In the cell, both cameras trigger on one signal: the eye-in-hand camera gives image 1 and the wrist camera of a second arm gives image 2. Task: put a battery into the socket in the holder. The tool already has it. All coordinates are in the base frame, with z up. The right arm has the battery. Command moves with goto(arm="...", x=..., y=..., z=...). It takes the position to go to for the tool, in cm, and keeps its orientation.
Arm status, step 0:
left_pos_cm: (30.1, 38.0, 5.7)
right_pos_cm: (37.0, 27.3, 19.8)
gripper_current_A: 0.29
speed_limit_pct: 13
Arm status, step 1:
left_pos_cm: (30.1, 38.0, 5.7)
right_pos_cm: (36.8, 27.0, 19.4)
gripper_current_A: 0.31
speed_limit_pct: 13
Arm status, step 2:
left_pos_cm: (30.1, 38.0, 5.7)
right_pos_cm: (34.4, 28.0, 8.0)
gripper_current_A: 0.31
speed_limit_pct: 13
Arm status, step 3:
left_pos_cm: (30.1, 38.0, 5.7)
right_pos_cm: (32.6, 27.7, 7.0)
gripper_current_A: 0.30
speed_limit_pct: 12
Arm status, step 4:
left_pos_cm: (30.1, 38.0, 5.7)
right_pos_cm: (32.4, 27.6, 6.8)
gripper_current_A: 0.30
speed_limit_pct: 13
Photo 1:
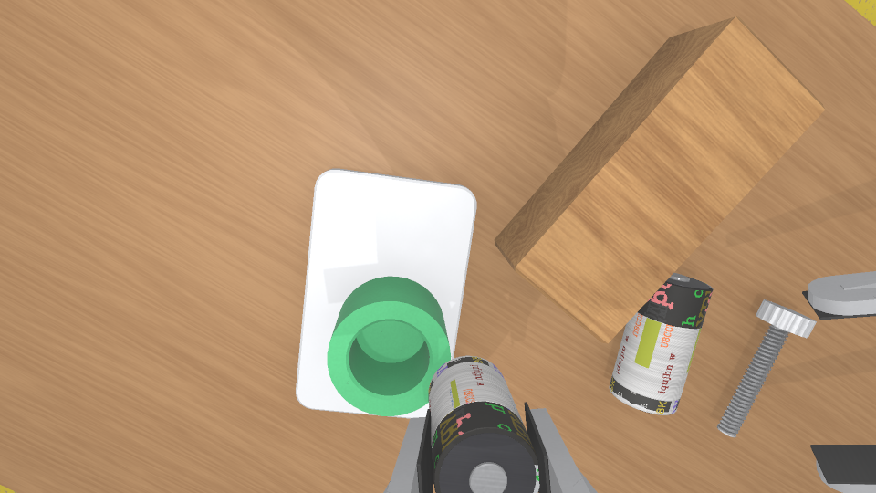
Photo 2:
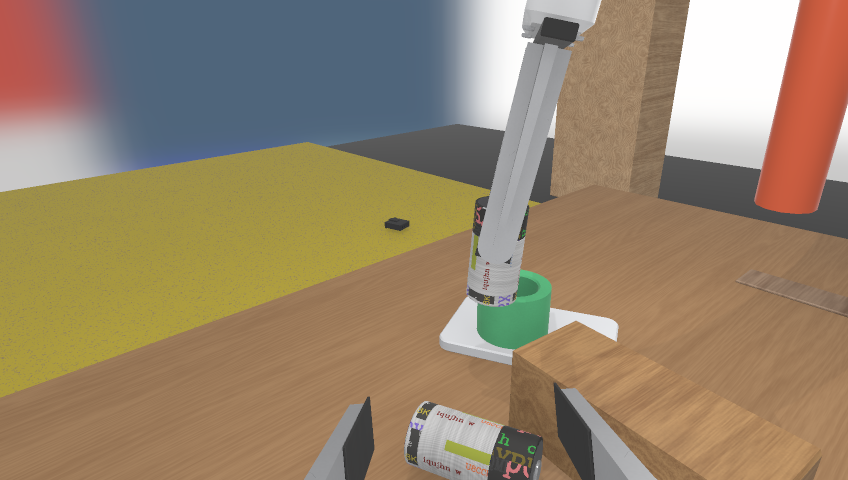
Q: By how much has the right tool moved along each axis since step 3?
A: (-0.2, -0.1, -0.2)

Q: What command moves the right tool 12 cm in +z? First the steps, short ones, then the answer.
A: Now at (32.4, 27.6, 6.8)
Move by (0.0, 0.0, 12.0)
x: 32.4 + 0.0 = 32.4
y: 27.6 + 0.0 = 27.6
z: 6.8 + 12.0 = 18.8
Final answer: goto(arm="right", x=32.4, y=27.6, z=18.8)
